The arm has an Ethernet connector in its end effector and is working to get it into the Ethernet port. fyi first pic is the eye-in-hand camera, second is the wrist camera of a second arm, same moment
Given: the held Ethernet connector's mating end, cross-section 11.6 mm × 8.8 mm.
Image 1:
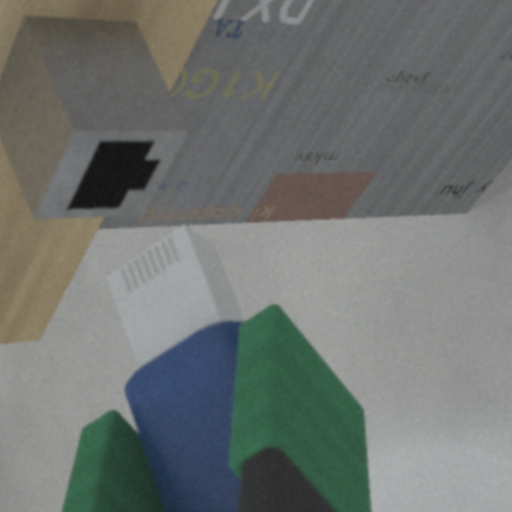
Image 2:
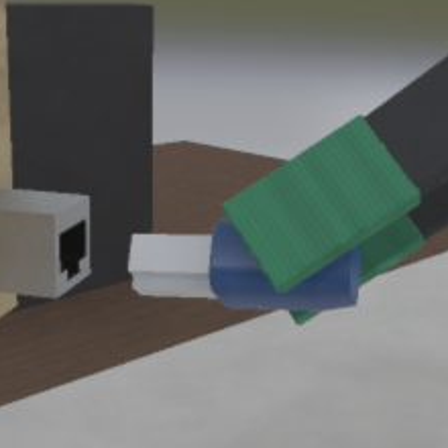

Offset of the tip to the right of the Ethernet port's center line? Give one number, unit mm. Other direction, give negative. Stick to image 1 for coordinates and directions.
+1.4
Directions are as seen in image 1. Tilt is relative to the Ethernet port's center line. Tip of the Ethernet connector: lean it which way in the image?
Left
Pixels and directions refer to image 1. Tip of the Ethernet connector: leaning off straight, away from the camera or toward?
Away
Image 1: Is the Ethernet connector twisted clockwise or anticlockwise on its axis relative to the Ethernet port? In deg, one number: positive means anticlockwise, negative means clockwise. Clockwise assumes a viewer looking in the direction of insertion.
-32
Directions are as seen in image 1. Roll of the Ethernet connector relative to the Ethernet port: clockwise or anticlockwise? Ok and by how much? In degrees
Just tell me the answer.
32° clockwise
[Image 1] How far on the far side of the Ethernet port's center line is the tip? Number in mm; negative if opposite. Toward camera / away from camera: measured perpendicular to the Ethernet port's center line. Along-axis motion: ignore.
+1.0
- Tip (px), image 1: (160, 258)
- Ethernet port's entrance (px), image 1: (110, 175)
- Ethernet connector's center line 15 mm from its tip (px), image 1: (199, 363)
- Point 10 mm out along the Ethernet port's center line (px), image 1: (139, 241)
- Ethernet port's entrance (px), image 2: (73, 245)
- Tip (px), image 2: (139, 261)
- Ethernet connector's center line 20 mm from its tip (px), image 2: (249, 265)
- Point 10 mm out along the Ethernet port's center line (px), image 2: (125, 250)
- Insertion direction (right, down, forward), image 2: [-0.97, -0.10, 0.21]
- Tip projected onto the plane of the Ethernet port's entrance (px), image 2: (73, 255)
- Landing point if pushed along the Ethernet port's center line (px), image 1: (123, 175)
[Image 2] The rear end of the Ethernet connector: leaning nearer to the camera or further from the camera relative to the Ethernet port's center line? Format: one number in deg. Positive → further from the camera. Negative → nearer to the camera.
-1
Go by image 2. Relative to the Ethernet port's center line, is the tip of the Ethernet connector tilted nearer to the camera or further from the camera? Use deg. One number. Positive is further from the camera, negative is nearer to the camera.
+1
